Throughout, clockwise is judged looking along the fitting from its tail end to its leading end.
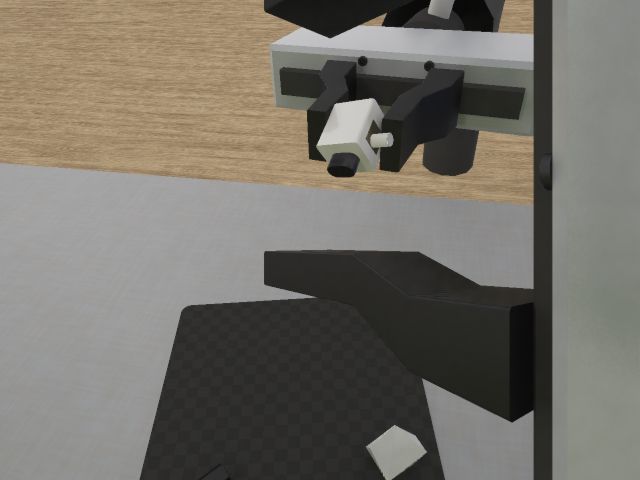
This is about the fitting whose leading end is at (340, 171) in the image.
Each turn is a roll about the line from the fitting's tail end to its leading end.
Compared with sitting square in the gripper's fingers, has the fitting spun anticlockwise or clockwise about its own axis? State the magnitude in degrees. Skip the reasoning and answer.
19.5° clockwise

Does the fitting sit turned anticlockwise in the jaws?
No
